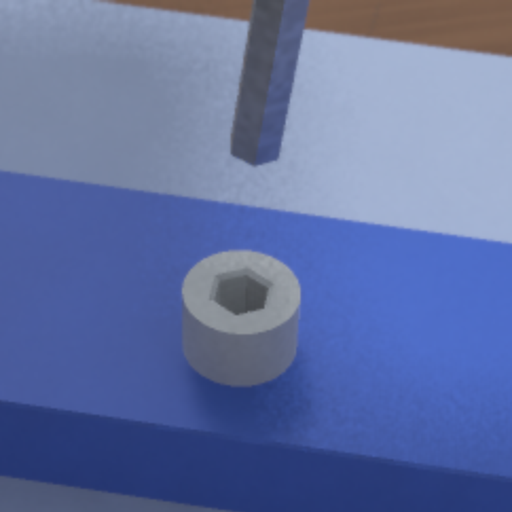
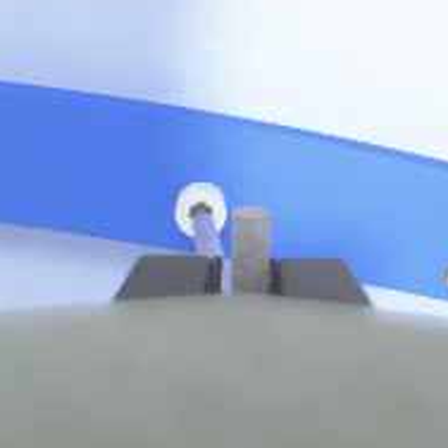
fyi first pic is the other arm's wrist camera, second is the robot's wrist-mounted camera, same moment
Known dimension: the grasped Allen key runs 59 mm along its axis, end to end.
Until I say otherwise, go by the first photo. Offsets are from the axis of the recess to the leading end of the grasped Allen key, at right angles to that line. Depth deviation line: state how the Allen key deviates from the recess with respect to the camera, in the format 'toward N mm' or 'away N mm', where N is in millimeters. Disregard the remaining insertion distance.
away 2.2 mm

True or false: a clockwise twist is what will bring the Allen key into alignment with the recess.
True

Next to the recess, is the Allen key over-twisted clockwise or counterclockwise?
counterclockwise

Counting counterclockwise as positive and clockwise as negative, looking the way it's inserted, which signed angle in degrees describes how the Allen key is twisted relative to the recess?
10°

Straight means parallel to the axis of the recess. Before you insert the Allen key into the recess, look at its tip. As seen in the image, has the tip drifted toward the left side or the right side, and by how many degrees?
The left side, 6 degrees

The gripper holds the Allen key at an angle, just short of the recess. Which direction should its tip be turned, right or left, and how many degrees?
Right, 6 degrees

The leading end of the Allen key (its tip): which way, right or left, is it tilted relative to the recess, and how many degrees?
Left, 6°
